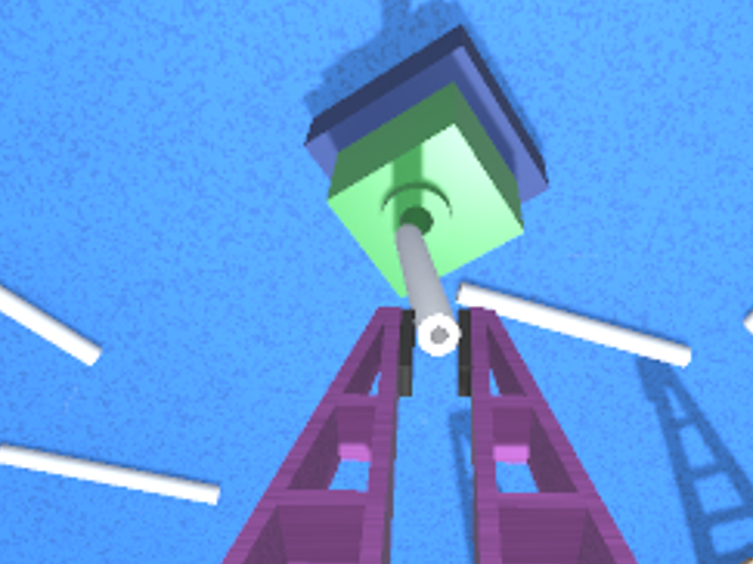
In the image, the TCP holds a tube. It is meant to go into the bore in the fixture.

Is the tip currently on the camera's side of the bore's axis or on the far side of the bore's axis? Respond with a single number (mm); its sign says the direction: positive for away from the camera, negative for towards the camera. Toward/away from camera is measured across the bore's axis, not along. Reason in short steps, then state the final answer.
Tip at (408, 238), bore at (416, 221)
Gap along the axis ≈ 1.3 mm
Pushed straight in, it lands at (408, 235)
Its miss has a component of 15.0 px away from the camera
Scale that way ≈ 3.47 px/mm
Offset = 15.0 / 3.47 = 4.3 mm
Answer: 4.3
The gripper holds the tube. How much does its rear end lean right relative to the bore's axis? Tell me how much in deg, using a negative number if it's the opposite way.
4
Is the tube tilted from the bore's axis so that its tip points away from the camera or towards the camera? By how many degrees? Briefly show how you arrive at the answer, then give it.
Tip at (408, 238)
50 mm back along its center line: (423, 286)
If it were straight, that would be at (400, 351)
The difference has a component of 60.5 px towards the camera
At about 4.0 px/mm, that's 60.5 / 4.0 = 15.1 mm
Its rear end leans asin(15.1 / 50) = 18° that way, so its tip points away from the camera
Answer: Away, 18°
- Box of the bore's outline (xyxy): [399, 206, 433, 236]
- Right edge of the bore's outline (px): (433, 222)
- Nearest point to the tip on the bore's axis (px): (416, 223)
